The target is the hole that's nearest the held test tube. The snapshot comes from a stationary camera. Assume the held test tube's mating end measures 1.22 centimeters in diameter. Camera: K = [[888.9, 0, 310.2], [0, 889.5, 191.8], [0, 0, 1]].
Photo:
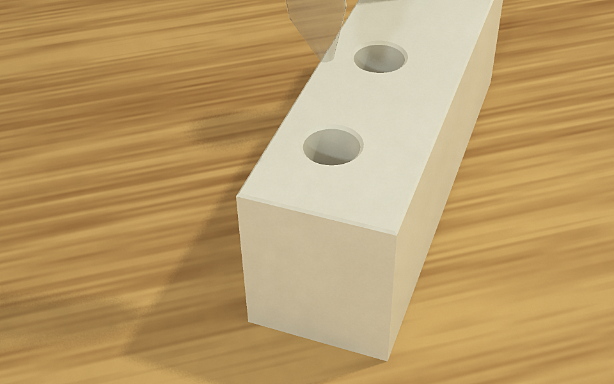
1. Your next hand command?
Tilt the held test tube's top 10° right and 11° towards the camera, pivoting on its lower end. Shift the held test tube 0.0011 m right. Then guide it straight in.
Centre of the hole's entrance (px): [331, 144]
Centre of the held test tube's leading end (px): [326, 59]
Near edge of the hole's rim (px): [331, 163]
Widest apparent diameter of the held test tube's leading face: 14 px
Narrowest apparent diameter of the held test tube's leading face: 6 px
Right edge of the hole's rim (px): [360, 144]
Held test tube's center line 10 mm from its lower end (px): [318, 15]
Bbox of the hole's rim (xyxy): [302, 126, 360, 163]
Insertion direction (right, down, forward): [0.01, 0.73, 0.68]
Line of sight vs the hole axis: 50°
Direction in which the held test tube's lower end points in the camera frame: [0.18, 0.83, 0.52]
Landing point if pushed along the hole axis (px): [326, 144]
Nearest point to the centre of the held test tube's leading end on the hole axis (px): [331, 59]
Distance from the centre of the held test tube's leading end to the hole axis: 0.0011 m
